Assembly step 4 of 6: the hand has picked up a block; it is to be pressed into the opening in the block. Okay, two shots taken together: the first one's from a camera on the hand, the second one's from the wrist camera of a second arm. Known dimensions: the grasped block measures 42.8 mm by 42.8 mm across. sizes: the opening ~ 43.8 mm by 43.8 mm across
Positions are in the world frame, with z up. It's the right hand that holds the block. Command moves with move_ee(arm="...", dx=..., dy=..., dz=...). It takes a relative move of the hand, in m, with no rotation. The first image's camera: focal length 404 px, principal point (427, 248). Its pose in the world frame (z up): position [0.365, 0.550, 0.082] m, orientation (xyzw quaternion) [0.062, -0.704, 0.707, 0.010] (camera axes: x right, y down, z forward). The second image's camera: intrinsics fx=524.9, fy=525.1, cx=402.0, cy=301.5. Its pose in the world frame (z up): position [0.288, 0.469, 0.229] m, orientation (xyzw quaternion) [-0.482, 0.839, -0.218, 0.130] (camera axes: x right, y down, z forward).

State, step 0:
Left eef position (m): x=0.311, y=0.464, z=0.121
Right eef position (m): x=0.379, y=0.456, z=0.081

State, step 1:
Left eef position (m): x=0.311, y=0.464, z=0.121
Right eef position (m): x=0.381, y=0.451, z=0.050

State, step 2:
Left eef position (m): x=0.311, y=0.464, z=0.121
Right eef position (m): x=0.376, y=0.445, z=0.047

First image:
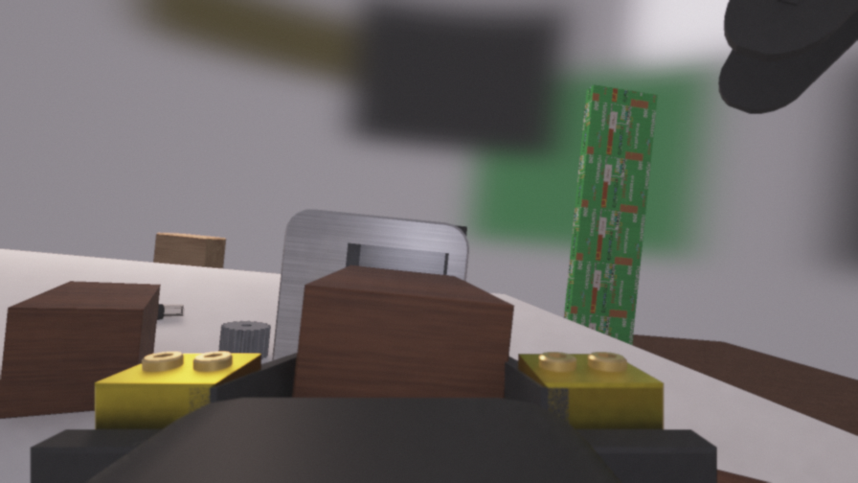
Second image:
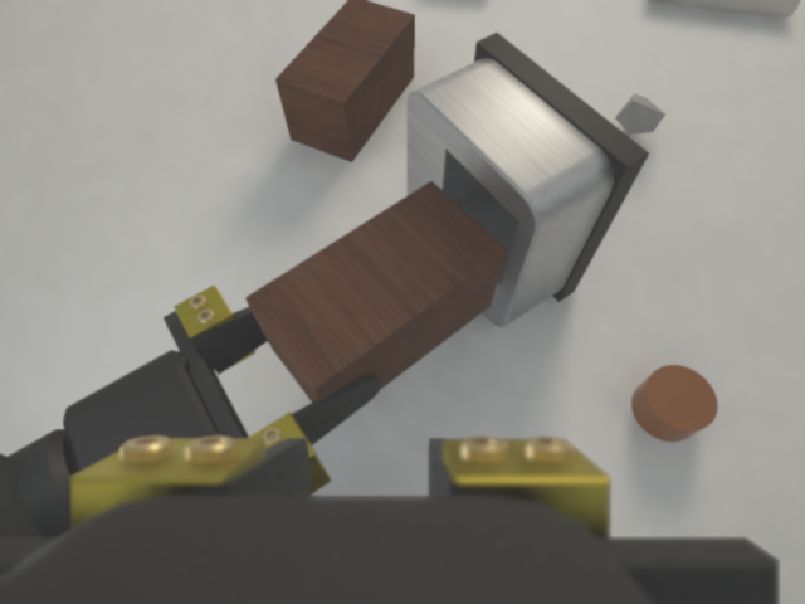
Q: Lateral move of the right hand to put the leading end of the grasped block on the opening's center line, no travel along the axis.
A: move_ee(arm="right", dx=0.003, dy=0.000, dz=0.008)
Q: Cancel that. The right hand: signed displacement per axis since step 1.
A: x=-0.005, y=-0.006, z=-0.003
